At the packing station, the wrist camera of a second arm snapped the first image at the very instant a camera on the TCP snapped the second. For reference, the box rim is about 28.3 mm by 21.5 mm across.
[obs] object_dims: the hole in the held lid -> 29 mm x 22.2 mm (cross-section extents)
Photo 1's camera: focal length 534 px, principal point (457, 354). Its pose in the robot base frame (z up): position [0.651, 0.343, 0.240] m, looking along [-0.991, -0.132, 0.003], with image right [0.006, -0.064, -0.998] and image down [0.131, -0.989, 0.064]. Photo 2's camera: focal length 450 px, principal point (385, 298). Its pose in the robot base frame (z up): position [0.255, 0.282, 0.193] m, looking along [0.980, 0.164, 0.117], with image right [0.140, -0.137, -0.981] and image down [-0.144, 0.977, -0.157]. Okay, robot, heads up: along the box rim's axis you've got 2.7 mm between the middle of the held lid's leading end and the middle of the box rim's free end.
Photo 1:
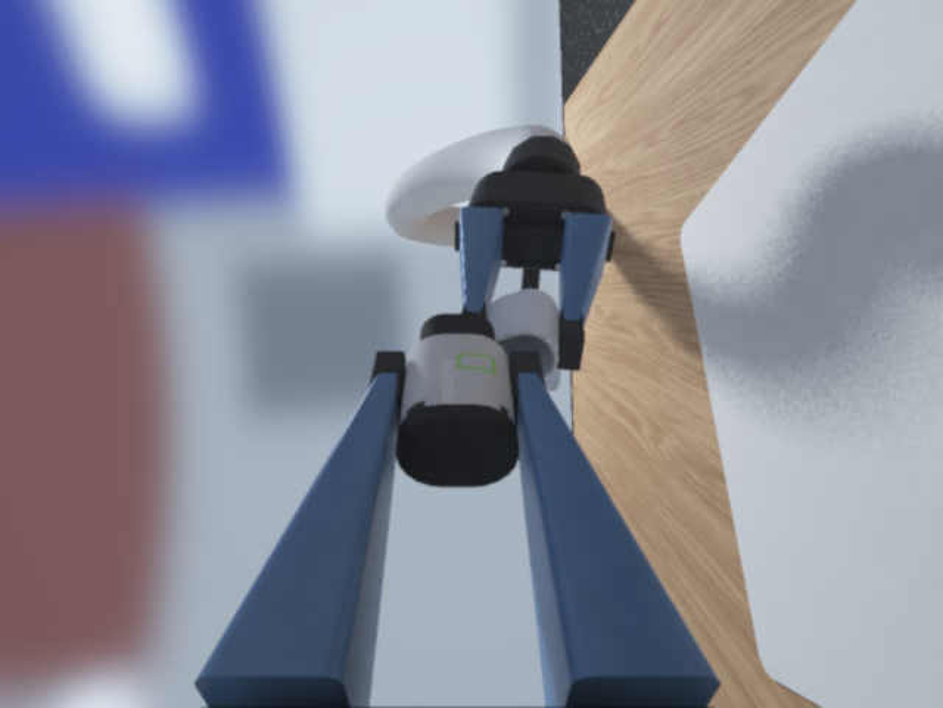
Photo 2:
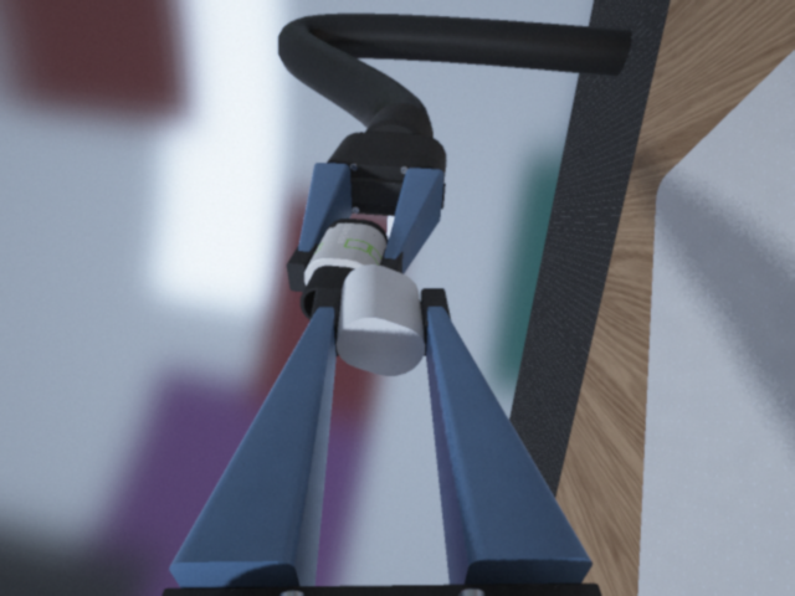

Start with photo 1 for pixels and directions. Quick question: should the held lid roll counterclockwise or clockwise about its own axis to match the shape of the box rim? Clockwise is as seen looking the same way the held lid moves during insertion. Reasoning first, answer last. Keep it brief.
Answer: Across its leading end, its midline runs from (480, 370) to (555, 350)
Matched to the box rim, that would run from (476, 356) to (557, 364)
So it's rolled about 25° clockwise
=> counterclockwise
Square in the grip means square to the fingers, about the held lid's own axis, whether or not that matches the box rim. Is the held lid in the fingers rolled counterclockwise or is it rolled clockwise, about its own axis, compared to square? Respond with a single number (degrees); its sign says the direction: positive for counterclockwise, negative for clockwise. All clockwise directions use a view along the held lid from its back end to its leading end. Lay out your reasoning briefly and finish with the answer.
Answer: Across its leading end, its midline runs from (480, 370) to (555, 350)
Square in the fingers, that would run from (476, 356) to (557, 364)
So it's rolled about 25° clockwise
=> -25
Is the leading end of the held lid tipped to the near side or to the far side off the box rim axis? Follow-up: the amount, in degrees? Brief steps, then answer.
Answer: Leading end at (516, 360)
30 mm back along its center line: (521, 321)
If it were straight, that would be at (510, 320)
The difference has a component of 1.2 px to the far side
At about 1.91 px/mm, that's 1.2 / 1.91 = 0.6 mm
Its back end leans asin(0.6 / 30) = 1° that way, so its leading end points to the near side
=> near side, 1 degree
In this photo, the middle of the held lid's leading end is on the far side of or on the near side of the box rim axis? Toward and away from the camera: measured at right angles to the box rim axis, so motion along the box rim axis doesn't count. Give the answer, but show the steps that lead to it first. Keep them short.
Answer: Leading end at (516, 360), box rim at (457, 337)
Gap along the axis ≈ 2.7 mm
Pushed straight on, it lands at (517, 365)
Its miss has a component of 32.2 px to the far side
Scale that way ≈ 2.11 px/mm
Offset = 32.2 / 2.11 = 15.3 mm
=> far side
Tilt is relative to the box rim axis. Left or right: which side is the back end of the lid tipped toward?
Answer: Right
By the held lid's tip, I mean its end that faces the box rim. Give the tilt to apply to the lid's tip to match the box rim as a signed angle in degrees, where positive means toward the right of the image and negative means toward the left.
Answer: +9°
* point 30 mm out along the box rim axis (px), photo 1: (457, 298)
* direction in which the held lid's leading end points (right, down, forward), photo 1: [-0.17, 0.57, -0.80]
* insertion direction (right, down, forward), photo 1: [0.00, 0.58, -0.81]
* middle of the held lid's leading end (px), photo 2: (380, 292)
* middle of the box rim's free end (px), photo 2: (330, 307)
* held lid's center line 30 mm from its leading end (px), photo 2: (380, 340)
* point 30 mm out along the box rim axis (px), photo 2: (311, 353)
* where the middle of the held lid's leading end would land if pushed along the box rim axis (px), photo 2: (381, 289)
